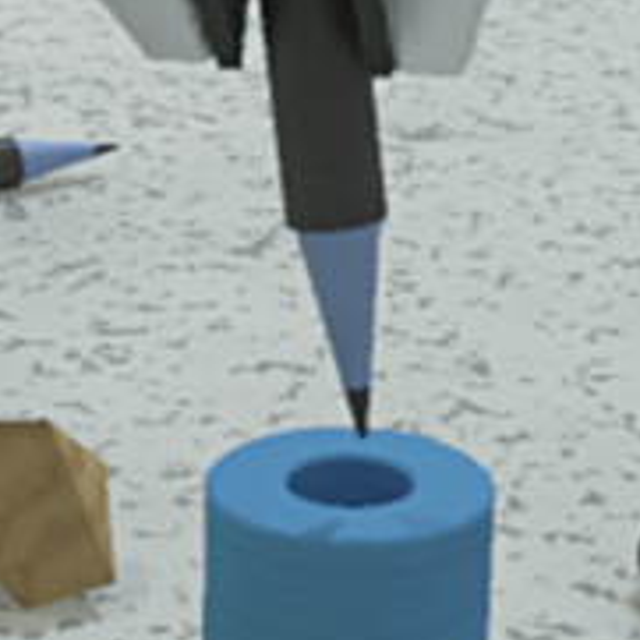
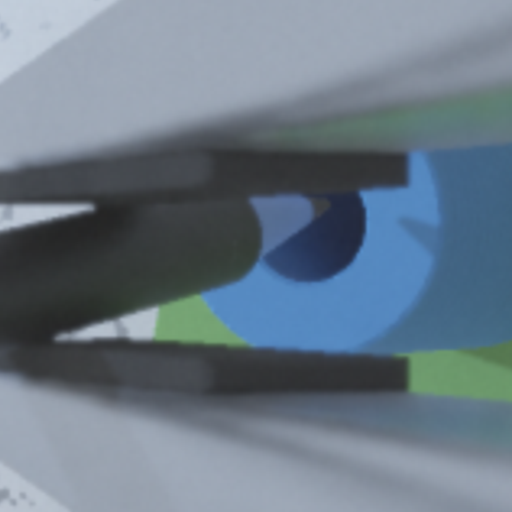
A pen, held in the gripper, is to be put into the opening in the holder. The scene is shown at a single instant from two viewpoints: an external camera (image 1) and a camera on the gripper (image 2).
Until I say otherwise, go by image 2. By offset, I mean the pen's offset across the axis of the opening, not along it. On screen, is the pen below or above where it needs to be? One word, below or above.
above
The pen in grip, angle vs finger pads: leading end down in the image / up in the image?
up
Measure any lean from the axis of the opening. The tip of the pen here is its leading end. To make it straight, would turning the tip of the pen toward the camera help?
No
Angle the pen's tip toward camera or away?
away
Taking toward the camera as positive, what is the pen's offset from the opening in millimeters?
4 mm
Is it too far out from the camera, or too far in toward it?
Too far in toward the camera, 4 mm.
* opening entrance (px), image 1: (350, 480)
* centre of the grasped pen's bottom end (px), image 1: (363, 438)
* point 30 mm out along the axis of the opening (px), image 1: (359, 143)
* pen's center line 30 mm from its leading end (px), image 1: (321, 84)
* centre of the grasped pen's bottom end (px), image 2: (325, 204)
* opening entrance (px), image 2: (306, 222)
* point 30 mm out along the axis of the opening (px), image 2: (151, 216)
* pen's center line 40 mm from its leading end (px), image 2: (66, 273)
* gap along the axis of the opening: 6 mm
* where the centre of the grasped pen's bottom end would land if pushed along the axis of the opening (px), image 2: (351, 206)
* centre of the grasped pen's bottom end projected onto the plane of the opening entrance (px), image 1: (361, 501)
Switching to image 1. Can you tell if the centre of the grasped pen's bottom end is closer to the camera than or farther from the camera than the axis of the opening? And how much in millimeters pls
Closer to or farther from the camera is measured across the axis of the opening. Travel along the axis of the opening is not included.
closer, 4 mm
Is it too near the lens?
Yes
